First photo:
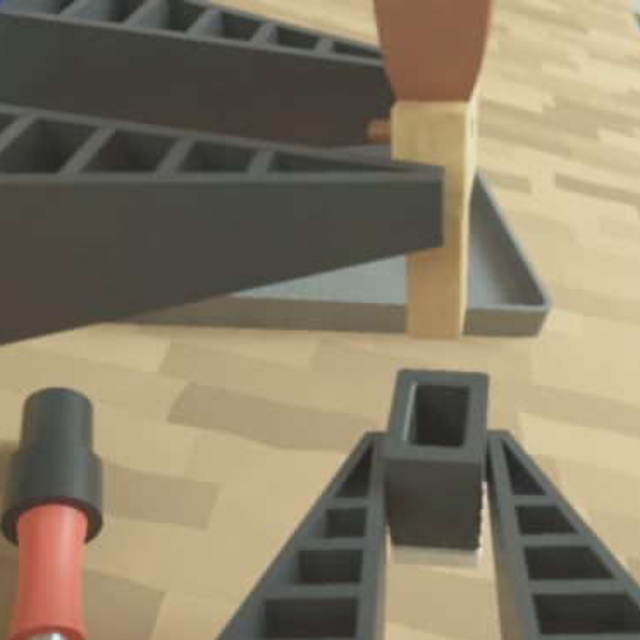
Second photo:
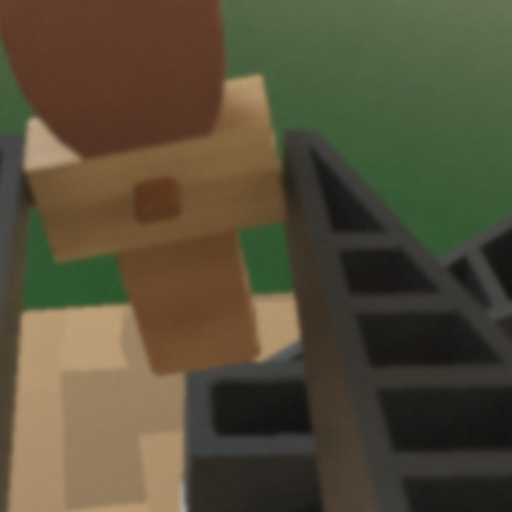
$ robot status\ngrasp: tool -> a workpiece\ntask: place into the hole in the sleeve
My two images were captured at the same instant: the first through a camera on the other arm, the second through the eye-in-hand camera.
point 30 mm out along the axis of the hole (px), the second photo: [280, 239]
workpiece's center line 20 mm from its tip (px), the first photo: [438, 206]
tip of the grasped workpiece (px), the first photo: [437, 322]
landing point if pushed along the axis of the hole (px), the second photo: [203, 411]
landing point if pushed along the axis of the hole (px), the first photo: [438, 378]
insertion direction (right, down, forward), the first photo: [0.02, 0.72, 0.69]
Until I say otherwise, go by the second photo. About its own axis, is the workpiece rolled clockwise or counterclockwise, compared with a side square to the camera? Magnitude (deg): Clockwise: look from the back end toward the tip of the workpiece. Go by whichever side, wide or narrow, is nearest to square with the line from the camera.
8° clockwise
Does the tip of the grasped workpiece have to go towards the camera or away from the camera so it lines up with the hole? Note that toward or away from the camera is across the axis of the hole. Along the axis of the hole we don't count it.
away
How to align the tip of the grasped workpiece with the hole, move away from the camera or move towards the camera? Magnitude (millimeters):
2 mm away
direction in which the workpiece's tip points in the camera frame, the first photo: [0.00, 0.85, 0.52]
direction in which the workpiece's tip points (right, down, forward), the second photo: [0.21, 0.81, 0.54]
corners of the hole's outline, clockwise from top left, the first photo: [415, 381], [468, 384], [463, 446], [405, 442]
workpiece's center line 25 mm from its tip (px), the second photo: [166, 200]
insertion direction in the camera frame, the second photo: [0.00, 0.84, 0.55]
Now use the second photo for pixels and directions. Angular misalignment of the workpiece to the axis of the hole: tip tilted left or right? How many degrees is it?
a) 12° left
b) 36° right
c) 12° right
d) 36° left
c
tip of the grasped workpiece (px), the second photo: [205, 344]
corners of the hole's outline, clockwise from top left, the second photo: [210, 380], [319, 378], [329, 431], [215, 434]
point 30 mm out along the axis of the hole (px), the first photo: [435, 266]
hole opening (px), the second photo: [268, 405]
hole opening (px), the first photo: [438, 412]
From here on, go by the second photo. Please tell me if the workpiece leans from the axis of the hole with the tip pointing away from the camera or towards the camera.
away
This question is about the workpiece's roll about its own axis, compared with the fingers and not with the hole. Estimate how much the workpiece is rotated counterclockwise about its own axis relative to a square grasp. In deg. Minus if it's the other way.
0
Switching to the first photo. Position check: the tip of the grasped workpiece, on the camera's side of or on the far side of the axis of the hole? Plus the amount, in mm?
9 mm to the far side
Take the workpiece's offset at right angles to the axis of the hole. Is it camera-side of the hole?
No.
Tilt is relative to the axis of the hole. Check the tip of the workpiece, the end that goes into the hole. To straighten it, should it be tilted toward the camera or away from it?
Away from it
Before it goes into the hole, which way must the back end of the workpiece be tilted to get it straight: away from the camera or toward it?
The back end must be tilted 12° toward the camera.
